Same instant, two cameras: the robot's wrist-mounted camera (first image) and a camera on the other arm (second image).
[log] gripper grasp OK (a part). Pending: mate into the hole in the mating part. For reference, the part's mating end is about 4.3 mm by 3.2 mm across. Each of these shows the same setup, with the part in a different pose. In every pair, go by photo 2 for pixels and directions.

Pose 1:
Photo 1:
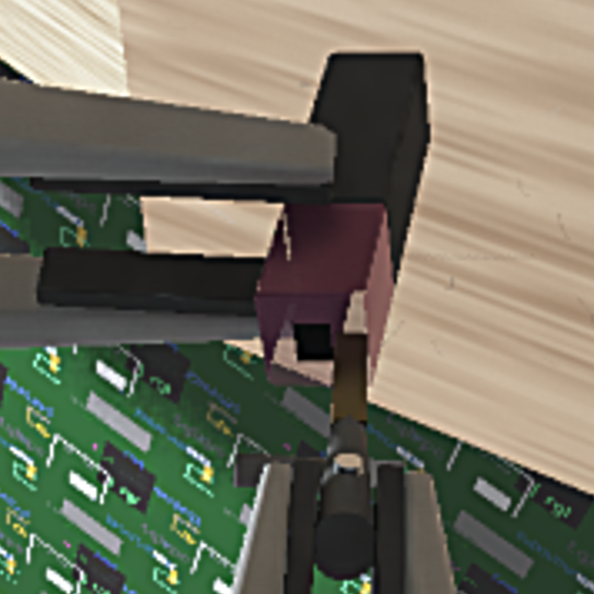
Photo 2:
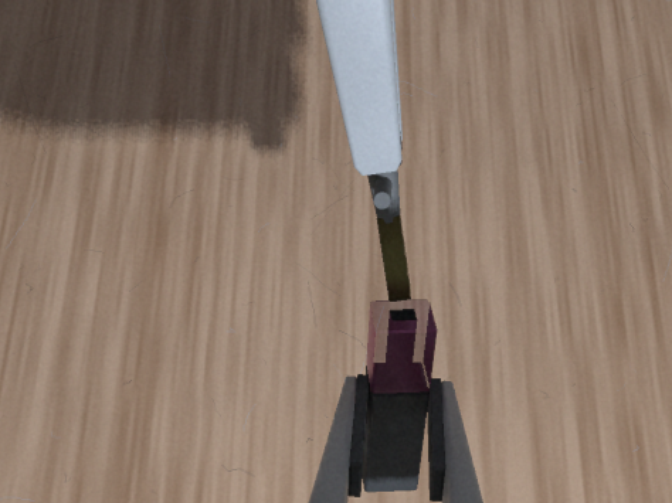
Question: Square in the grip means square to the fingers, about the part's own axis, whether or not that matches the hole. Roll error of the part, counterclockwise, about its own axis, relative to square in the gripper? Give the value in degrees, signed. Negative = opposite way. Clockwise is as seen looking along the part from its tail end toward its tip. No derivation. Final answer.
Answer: 0.0
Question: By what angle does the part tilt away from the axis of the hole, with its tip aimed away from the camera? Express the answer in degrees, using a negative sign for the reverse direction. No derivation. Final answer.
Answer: -7.2
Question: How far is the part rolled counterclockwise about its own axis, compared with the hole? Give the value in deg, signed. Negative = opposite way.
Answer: -8.3
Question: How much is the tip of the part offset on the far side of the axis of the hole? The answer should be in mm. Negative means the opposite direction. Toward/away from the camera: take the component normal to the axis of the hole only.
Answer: 3.8

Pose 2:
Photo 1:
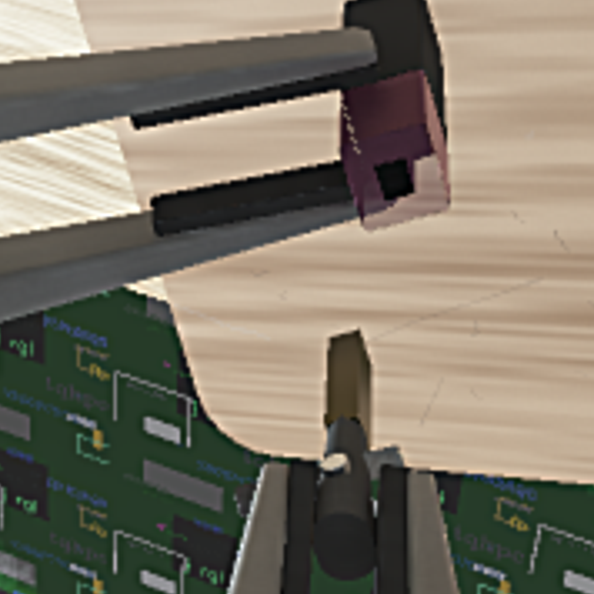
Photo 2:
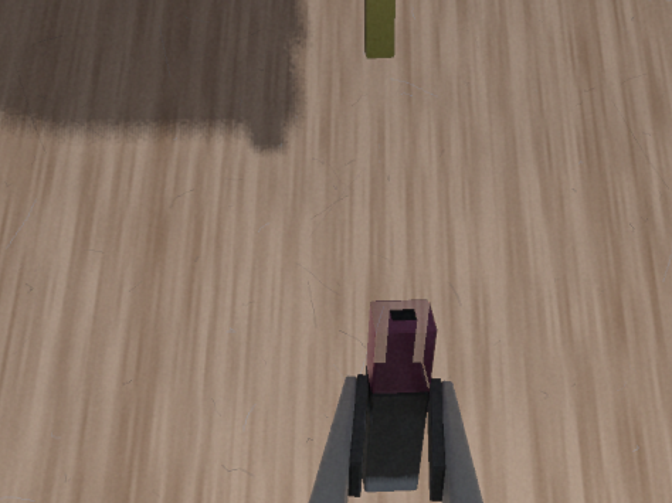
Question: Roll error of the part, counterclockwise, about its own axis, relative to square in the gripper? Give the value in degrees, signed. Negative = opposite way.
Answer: 20.3
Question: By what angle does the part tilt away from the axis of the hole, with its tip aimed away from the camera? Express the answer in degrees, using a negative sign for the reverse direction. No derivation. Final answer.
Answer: -0.1
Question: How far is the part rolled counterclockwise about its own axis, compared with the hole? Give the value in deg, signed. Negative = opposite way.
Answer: 0.0
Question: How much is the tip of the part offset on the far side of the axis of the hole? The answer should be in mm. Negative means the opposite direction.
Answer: -3.8

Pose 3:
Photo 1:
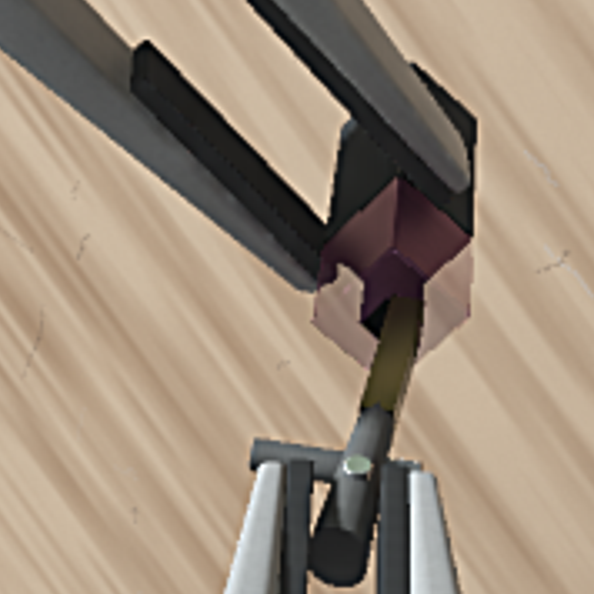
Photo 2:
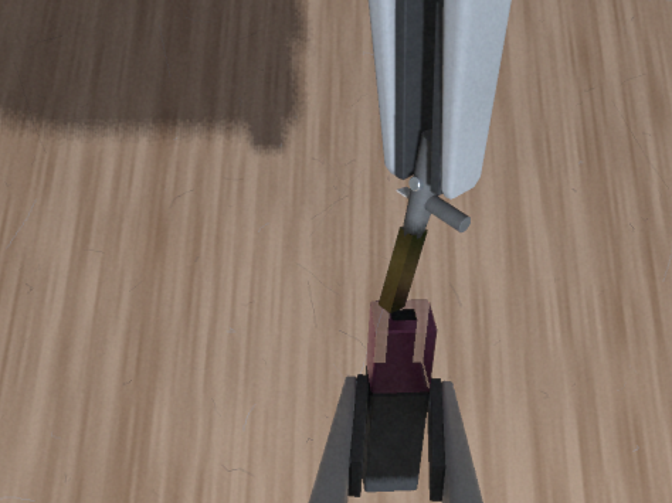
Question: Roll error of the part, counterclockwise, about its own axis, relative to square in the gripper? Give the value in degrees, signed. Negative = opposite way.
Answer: 0.8
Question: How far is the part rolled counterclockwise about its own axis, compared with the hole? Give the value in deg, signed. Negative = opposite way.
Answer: 39.5
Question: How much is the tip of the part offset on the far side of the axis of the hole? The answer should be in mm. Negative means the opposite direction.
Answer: -0.5

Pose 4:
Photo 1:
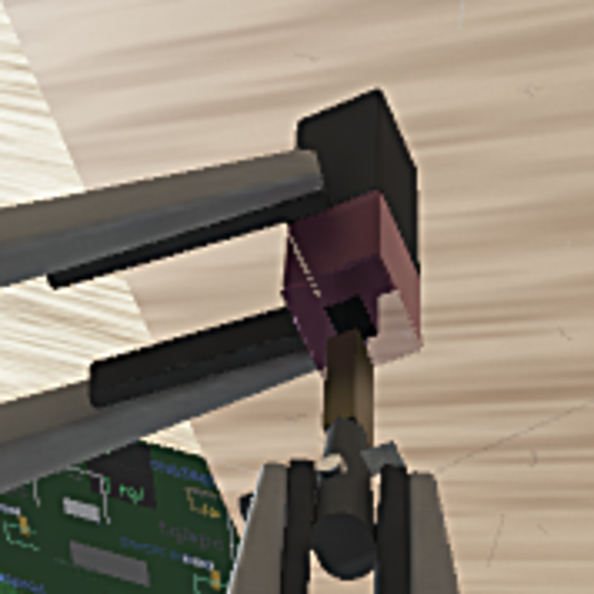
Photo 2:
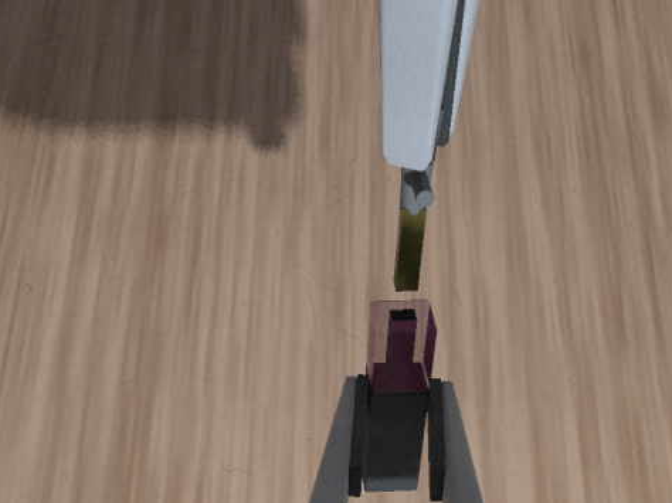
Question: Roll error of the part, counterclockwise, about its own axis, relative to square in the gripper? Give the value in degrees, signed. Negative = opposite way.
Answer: 26.7
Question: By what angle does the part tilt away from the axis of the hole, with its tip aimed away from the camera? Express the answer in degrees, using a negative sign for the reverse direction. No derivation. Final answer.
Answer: -0.1
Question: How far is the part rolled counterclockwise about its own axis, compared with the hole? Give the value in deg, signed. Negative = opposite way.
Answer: 0.0
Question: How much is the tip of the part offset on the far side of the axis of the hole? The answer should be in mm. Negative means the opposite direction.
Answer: 0.0

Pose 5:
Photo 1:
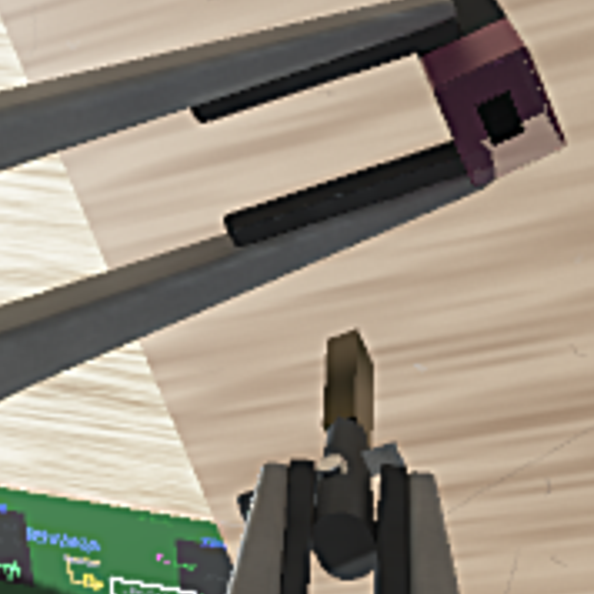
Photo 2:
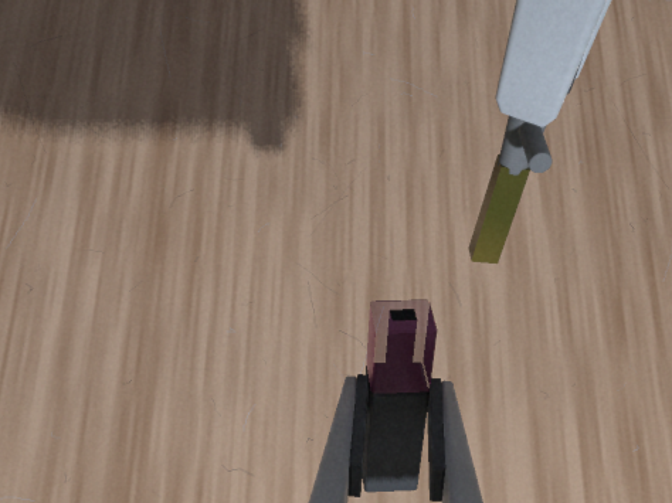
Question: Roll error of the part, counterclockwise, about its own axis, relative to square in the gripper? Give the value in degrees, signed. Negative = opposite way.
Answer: 25.5
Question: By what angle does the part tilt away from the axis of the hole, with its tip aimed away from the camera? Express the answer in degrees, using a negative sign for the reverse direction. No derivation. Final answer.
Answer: 6.0
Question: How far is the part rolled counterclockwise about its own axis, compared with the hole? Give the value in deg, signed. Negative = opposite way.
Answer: -1.6
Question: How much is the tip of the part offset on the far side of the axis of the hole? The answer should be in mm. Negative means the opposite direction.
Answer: -20.0
